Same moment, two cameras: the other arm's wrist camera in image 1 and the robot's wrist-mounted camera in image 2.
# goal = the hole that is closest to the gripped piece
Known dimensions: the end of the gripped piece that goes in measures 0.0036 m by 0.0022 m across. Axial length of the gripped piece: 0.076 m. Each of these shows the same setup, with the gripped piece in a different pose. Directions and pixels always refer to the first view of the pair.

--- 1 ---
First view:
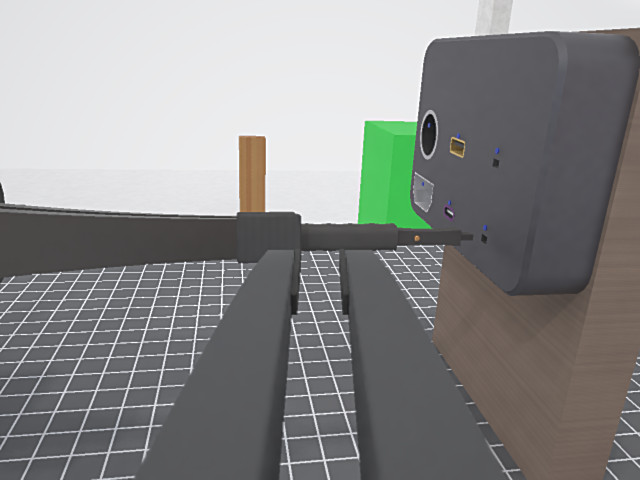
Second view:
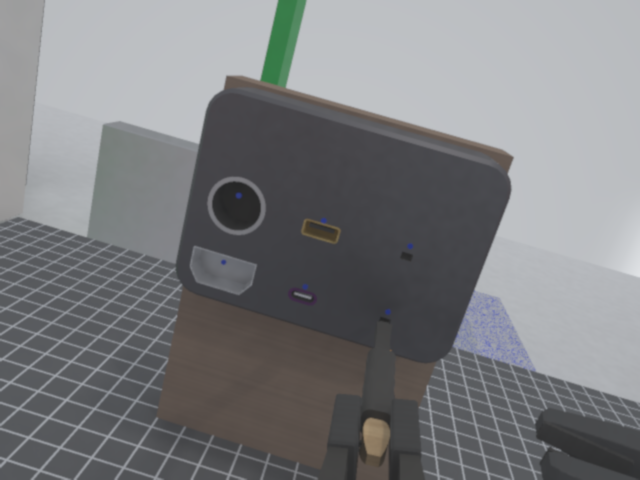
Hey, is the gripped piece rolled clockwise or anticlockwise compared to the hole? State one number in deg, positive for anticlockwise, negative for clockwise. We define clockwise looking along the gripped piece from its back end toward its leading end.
6

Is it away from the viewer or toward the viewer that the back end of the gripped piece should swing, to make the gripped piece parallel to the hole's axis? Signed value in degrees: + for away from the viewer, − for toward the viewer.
-1

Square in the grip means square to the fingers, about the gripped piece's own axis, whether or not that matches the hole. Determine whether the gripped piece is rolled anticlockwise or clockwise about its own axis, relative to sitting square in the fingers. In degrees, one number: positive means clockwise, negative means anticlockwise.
8

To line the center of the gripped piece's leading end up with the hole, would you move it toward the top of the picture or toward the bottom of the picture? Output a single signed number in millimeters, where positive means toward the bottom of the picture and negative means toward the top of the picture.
1.0

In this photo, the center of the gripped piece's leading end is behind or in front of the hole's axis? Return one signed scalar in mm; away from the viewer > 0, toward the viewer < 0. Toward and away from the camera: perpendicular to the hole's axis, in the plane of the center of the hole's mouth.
0.3
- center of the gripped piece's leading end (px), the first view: x=471, y=236
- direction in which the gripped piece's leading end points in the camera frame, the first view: [0.99, -0.01, 0.14]

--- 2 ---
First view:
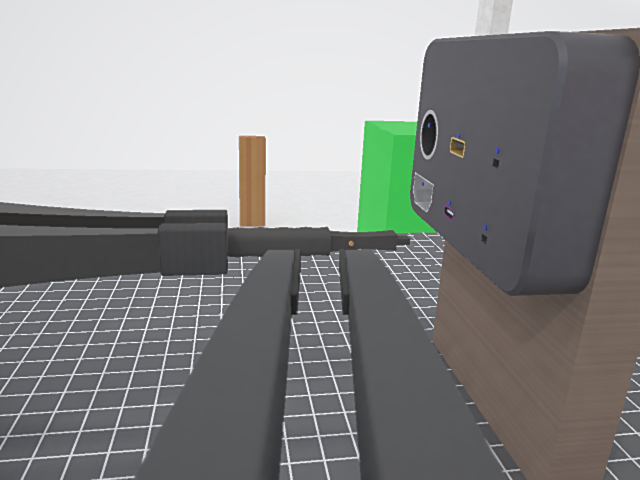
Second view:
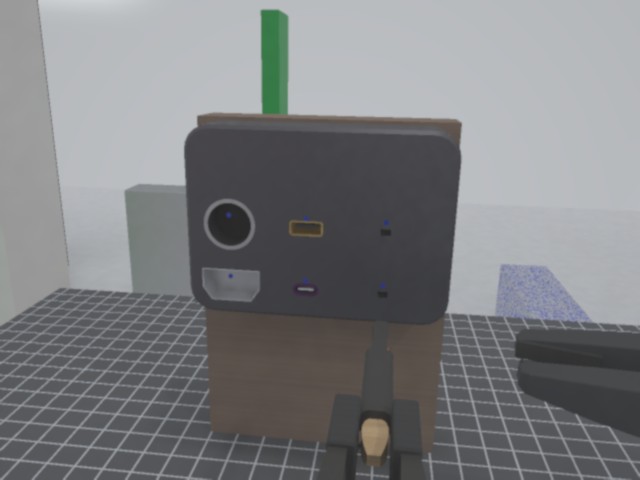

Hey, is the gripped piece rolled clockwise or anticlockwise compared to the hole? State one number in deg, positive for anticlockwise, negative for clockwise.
0

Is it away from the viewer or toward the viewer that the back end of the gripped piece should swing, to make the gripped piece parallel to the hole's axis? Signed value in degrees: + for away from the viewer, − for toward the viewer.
0

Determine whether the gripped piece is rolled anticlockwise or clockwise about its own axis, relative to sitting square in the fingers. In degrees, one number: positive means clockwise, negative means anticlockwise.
0

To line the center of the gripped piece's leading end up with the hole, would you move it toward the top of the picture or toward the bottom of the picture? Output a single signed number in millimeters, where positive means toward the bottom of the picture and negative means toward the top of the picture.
0.0

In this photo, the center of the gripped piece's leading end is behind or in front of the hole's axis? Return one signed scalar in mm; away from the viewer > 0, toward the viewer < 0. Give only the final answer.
0.0
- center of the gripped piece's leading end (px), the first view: x=408, y=240
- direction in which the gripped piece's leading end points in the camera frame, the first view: [0.99, -0.01, 0.16]

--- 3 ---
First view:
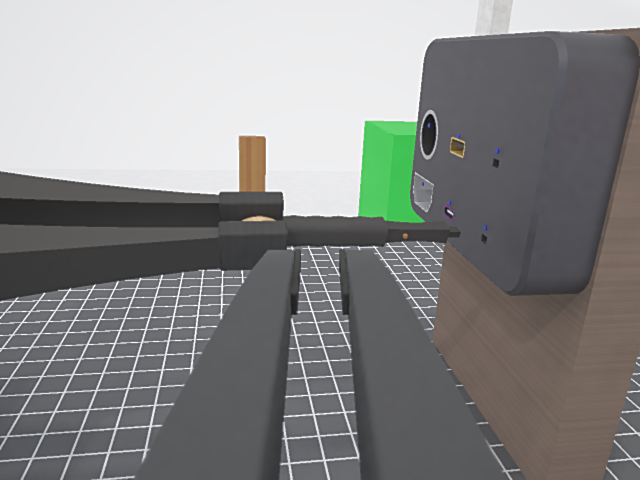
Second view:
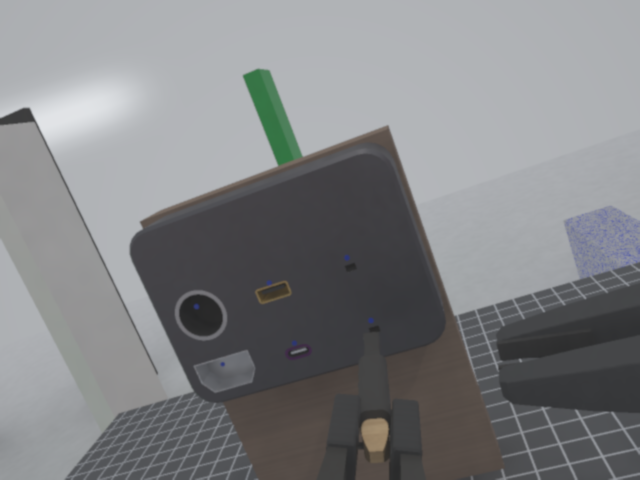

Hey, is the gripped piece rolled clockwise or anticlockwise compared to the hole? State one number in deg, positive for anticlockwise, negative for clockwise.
-13

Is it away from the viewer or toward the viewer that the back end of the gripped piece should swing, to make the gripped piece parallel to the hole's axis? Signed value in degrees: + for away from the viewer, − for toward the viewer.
5

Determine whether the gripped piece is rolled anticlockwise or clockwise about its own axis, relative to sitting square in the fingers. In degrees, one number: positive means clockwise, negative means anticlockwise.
-9

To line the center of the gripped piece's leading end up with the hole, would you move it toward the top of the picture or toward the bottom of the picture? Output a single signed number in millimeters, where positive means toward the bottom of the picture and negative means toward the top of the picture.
2.6

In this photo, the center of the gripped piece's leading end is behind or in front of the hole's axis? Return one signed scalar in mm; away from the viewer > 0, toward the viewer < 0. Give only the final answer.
-1.0
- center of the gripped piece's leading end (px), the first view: x=458, y=232
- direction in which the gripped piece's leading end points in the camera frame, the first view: [0.97, 0.00, 0.24]

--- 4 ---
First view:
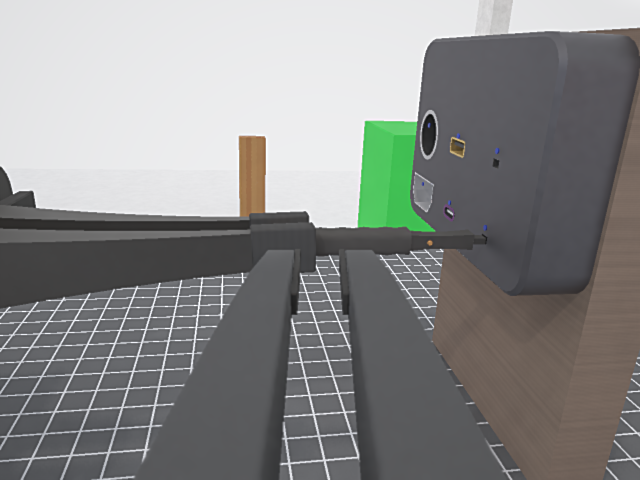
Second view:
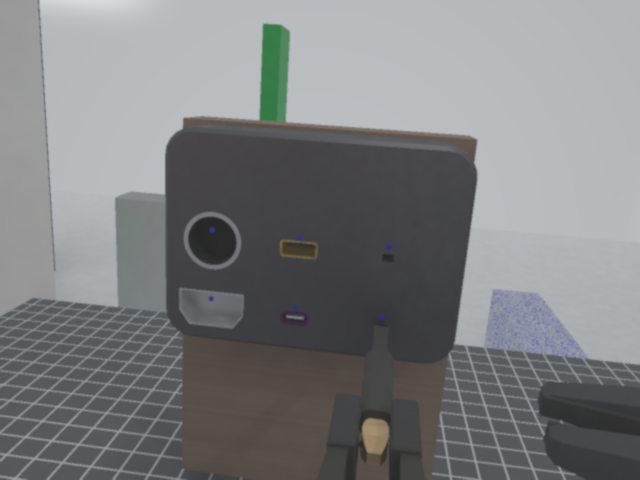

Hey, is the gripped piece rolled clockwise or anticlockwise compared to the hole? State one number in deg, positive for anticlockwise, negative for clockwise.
0

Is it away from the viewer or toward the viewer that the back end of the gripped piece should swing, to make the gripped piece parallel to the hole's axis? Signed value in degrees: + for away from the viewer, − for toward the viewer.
0

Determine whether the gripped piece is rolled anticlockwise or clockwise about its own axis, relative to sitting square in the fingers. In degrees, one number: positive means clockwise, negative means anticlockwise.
2

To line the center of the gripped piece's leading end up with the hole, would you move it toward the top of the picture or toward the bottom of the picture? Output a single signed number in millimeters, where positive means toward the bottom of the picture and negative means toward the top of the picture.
-0.1

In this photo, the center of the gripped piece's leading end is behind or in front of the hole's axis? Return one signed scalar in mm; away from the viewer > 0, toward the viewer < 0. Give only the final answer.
0.2
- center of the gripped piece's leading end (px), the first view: x=483, y=239
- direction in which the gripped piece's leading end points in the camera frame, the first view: [0.99, -0.01, 0.16]
